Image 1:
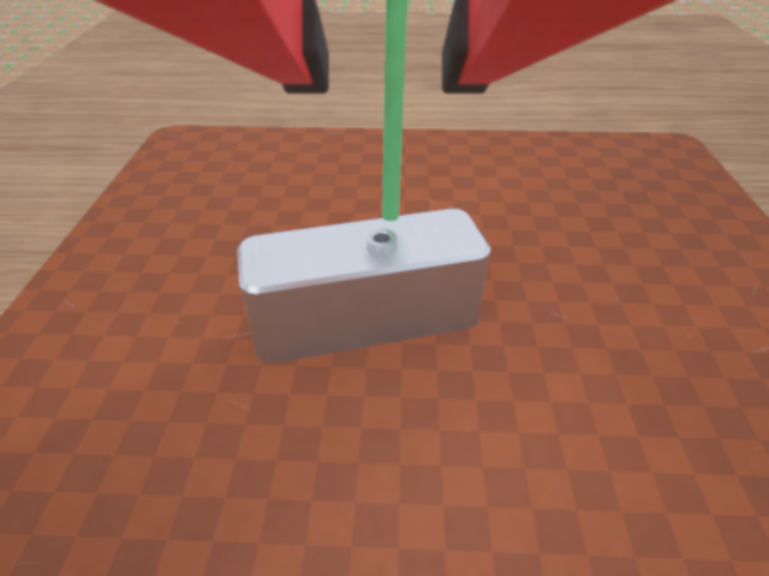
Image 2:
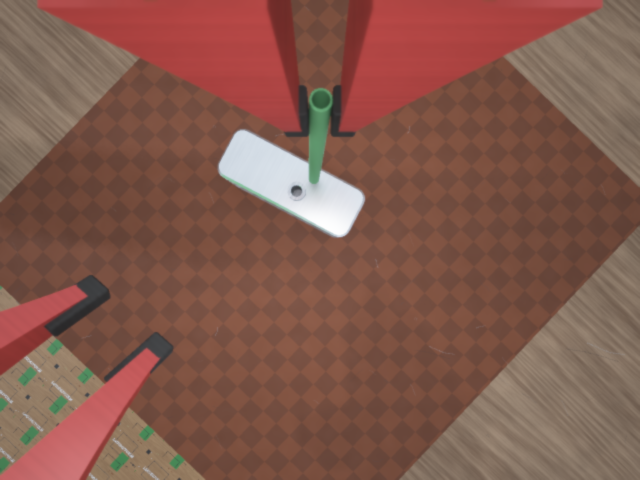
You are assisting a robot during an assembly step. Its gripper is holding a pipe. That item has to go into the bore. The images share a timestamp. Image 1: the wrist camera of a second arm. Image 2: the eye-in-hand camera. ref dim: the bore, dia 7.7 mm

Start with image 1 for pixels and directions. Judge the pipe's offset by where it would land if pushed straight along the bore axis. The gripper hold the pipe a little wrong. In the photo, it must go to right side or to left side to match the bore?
Left side

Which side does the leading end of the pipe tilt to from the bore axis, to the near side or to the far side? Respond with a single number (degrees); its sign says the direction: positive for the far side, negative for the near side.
-1.5

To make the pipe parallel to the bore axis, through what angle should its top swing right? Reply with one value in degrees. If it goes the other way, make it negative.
-1.2

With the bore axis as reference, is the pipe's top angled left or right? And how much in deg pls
right, 1.2 degrees

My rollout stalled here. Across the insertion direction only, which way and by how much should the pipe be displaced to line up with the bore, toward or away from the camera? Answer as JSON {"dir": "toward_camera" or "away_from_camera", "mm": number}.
{"dir": "toward_camera", "mm": 14}

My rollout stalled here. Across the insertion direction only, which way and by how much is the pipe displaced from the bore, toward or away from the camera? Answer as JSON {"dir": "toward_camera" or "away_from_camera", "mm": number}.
{"dir": "away_from_camera", "mm": 14}
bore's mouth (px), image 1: [381, 237]
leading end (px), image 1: [390, 216]
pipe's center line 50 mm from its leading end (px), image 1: [393, 102]
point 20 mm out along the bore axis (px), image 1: [381, 195]
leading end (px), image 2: [313, 178]
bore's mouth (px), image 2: [296, 190]
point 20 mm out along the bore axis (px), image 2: [294, 185]
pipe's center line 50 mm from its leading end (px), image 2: [315, 157]
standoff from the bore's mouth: 1 mm
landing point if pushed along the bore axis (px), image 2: [313, 179]
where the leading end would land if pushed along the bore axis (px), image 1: [390, 218]
